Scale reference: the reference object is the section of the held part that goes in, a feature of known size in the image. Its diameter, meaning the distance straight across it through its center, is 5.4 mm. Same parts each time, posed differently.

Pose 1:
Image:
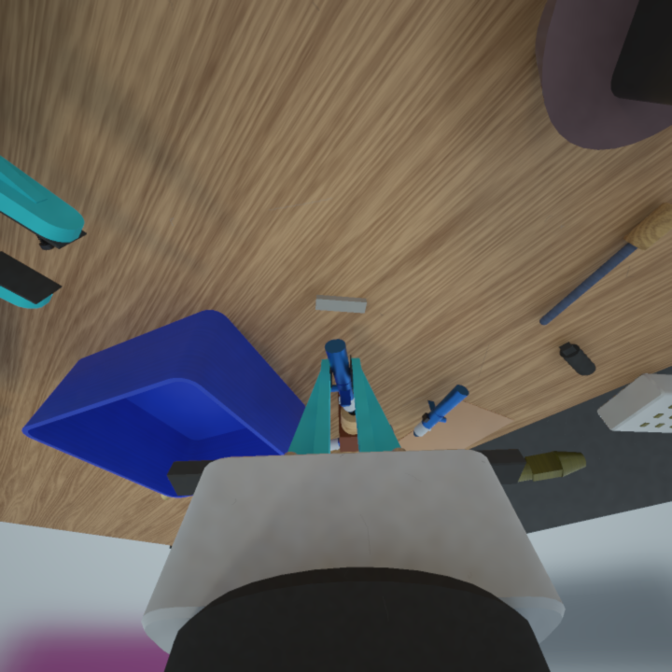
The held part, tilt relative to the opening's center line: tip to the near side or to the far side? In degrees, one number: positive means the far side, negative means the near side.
+5
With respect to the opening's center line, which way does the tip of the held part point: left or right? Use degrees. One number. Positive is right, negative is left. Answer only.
+7
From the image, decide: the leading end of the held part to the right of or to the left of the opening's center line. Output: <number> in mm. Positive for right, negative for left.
-1.4
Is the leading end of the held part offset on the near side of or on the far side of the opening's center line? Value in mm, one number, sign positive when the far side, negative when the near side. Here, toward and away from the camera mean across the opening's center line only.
-0.7
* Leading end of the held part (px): (351, 409)
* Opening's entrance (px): (353, 411)
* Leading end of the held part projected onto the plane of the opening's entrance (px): (351, 412)

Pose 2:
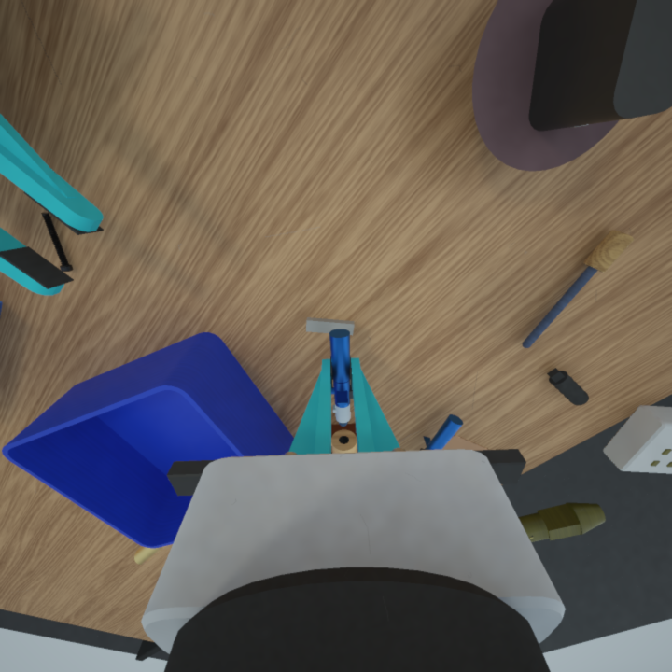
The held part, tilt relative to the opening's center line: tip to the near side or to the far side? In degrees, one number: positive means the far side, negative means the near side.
0
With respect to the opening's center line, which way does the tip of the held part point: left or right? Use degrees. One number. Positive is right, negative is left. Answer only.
0
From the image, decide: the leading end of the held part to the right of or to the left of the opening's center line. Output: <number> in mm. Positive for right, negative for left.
0.0
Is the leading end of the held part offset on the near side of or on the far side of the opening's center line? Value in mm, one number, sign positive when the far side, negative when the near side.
0.0
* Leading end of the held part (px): (343, 423)
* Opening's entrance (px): (344, 439)
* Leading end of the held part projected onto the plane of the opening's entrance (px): (344, 439)

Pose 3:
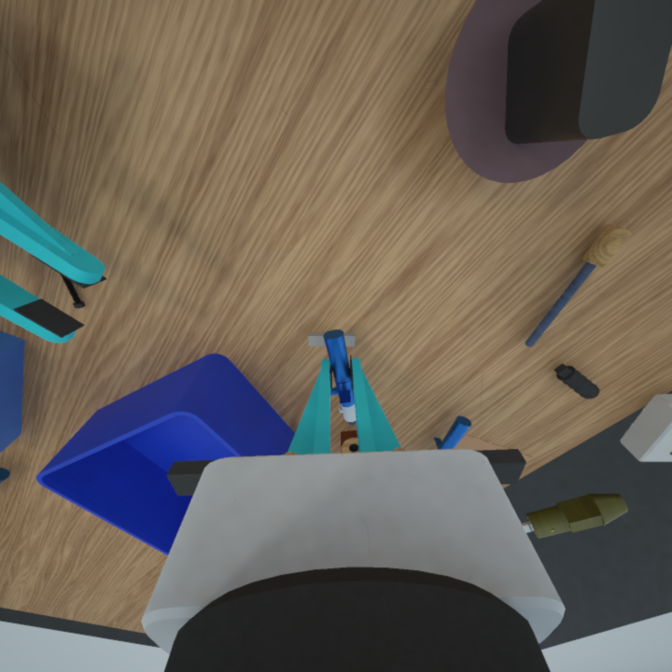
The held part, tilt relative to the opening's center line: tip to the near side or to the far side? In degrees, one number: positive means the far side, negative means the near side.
0
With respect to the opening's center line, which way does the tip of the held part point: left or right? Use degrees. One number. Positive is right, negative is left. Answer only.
+3
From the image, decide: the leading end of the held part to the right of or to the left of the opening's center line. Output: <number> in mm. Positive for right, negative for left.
+1.3
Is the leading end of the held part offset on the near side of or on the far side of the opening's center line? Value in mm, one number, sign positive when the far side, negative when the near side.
+0.3
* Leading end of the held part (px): (352, 422)
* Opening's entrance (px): (353, 447)
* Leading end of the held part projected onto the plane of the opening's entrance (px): (356, 447)

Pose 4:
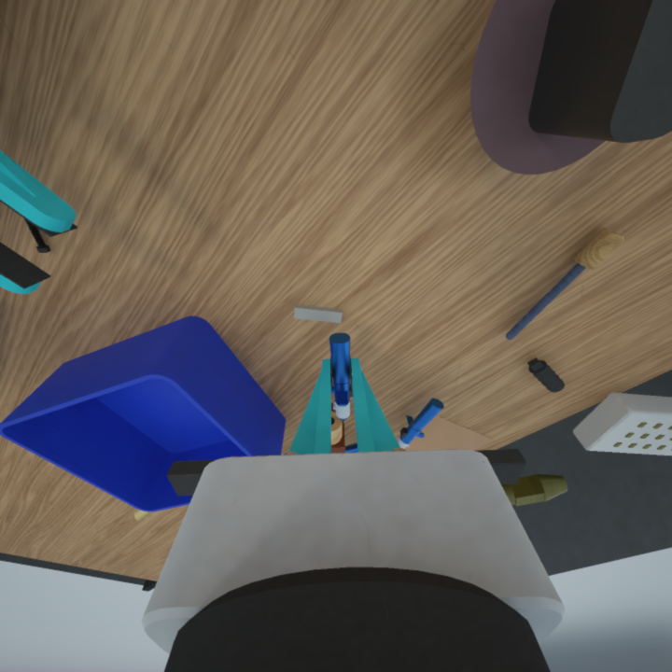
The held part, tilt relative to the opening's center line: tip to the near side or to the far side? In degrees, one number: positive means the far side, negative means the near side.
0
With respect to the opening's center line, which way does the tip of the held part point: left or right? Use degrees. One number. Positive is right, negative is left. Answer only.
+2
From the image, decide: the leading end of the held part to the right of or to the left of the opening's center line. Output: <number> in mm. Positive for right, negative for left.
+8.2
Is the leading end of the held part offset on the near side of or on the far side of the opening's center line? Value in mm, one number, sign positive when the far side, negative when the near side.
-5.9
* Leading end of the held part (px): (343, 418)
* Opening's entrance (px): (329, 421)
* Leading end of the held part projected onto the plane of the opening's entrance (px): (343, 428)
